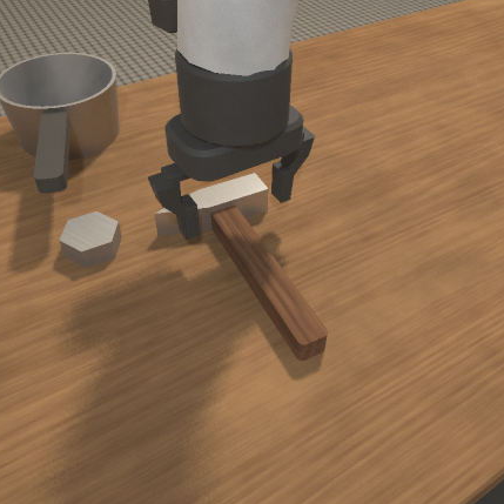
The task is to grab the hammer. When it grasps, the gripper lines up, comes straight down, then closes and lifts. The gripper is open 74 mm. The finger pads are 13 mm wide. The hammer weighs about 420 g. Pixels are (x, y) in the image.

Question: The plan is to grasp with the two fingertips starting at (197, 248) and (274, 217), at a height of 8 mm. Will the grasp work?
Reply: Yes.
